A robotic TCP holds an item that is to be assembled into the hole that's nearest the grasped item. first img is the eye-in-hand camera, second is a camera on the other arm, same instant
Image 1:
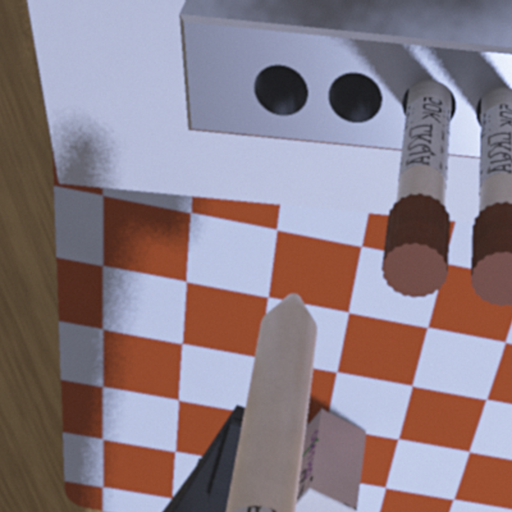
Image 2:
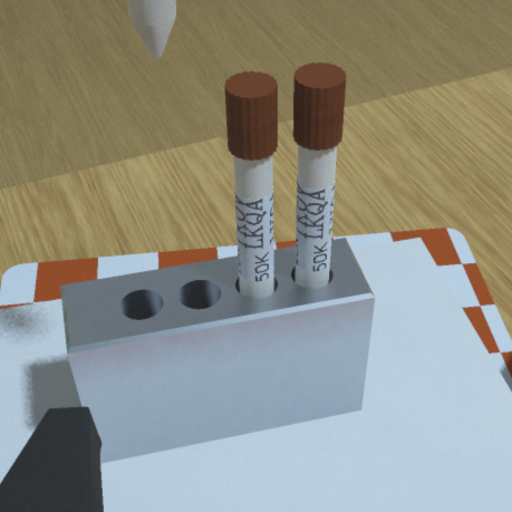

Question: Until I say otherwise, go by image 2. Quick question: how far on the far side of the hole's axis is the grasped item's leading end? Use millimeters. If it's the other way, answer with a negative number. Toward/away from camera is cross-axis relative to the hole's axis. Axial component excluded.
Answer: -1
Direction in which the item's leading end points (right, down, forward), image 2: [-0.02, 0.72, 0.70]
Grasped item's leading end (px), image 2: x=156, y=55

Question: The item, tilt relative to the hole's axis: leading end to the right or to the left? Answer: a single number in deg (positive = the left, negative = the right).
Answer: +2
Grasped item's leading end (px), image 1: x=293, y=299
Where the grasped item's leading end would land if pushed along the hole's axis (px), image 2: x=184, y=299
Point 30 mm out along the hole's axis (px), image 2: x=190, y=197
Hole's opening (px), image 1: x=355, y=98
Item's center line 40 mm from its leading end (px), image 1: x=266, y=475
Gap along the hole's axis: 65 mm
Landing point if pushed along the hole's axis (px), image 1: x=335, y=100
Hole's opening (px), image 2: x=199, y=294
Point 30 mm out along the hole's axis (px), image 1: x=340, y=178

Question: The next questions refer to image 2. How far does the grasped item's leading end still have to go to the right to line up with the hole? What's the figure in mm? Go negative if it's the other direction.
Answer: +4

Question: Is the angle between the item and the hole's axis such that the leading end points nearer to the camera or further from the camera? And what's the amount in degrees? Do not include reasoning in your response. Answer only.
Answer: Nearer, 2 degrees
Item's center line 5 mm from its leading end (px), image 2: x=154, y=29
